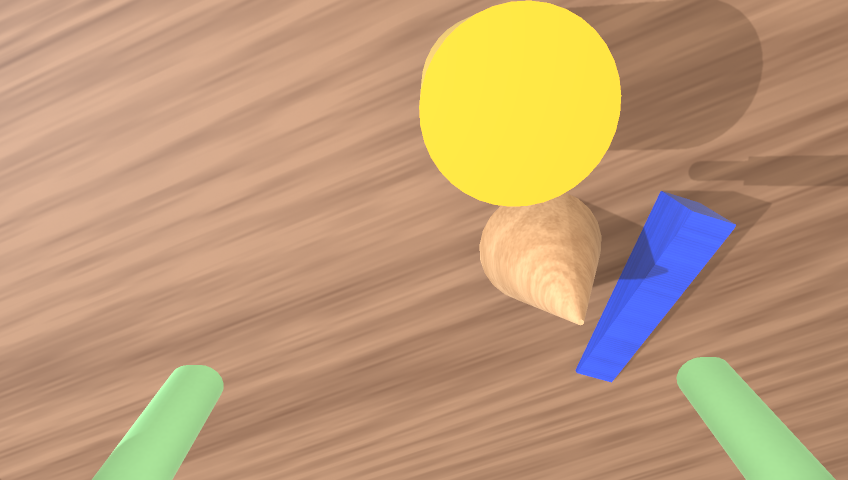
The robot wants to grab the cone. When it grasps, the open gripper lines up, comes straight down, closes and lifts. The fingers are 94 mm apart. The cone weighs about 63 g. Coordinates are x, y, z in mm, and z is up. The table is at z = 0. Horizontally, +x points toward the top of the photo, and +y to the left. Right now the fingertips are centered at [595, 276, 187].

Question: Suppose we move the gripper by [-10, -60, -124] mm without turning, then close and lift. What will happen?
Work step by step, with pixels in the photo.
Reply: Open fingertips: [466, 230] and [686, 226]
Their height above the table: 63 mm
Way in: clear.
Between the pads: nothing. They close 20 mm to the side of it.
Answer: The fingers miss it, and close on air.
